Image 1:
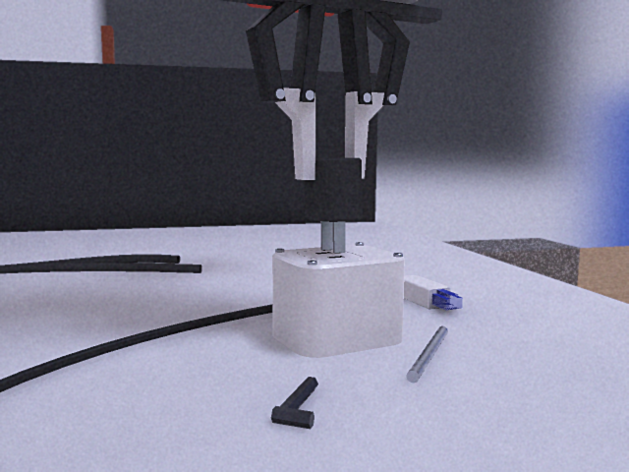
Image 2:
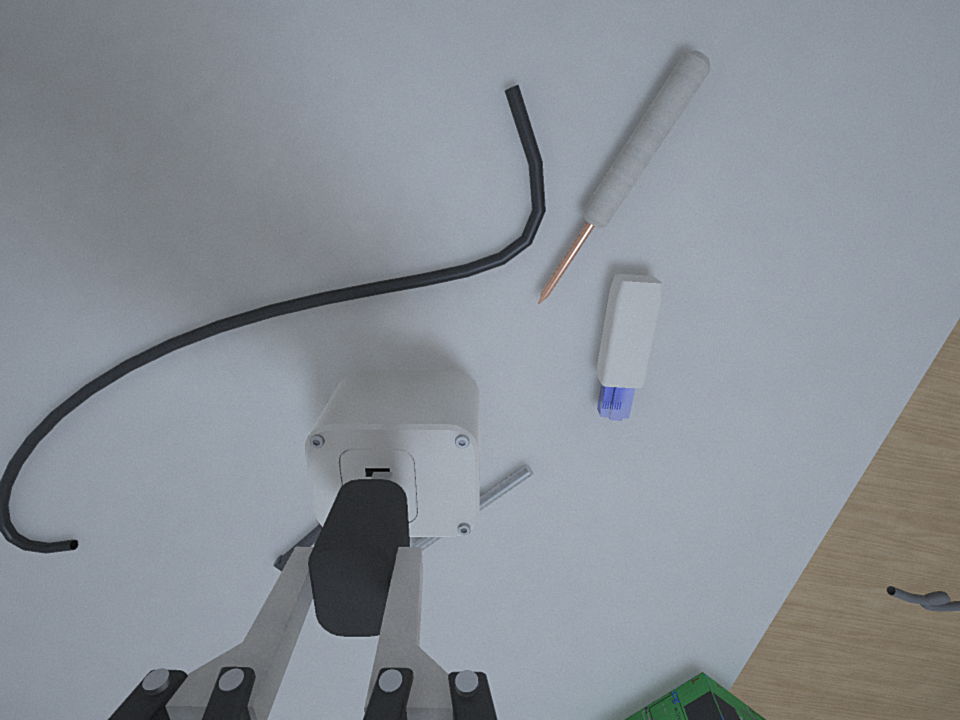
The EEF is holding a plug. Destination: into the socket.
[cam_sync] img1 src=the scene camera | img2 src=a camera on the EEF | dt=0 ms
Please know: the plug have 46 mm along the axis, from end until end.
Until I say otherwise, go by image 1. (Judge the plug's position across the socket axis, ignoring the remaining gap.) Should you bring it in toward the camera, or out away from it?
In toward the camera
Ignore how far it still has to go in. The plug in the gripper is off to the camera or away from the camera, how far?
Away from the camera, 1.5 mm.
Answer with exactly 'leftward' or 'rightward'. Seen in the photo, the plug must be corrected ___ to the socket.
leftward
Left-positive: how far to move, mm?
1.7 mm
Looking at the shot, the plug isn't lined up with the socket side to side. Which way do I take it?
Left
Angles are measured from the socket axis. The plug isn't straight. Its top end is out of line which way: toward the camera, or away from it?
away
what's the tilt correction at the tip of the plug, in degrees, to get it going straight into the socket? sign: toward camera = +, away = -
-3°
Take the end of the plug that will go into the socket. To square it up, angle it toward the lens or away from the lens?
Away from the lens
